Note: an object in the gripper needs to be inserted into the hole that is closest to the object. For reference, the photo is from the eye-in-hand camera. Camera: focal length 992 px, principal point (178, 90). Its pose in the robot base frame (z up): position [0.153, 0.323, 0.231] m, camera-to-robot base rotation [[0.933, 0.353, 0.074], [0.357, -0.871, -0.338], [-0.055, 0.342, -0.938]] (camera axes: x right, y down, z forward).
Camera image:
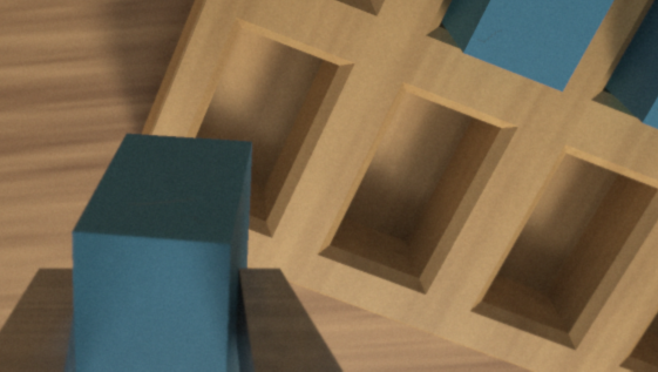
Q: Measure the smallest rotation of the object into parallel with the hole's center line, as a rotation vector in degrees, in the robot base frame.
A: [0, 6, 0]

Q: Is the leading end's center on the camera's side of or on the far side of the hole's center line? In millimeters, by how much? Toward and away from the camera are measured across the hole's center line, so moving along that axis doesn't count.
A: 0.5 mm to the far side

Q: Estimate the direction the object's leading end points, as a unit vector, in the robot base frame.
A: [0.10, 0.01, -1.00]

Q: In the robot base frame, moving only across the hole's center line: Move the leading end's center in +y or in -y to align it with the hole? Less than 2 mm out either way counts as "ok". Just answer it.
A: +y

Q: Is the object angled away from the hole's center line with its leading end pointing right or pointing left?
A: Right

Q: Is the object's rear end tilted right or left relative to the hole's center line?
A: Left

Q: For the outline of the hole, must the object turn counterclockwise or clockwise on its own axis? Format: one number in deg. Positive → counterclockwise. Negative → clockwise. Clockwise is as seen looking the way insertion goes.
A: -20

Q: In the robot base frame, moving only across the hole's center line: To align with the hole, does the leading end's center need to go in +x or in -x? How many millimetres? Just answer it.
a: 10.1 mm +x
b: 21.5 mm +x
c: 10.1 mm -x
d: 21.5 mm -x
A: a
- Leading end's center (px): (186, 243)
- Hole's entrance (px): (254, 132)
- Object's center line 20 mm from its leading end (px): (166, 312)
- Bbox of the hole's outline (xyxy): [173, 30, 340, 226]
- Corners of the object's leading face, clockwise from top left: (126, 133), (252, 141), (244, 347), (127, 336)
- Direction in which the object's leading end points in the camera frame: [0.15, -0.31, 0.94]
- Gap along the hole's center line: 43.4 mm
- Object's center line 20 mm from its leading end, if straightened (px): (179, 316)
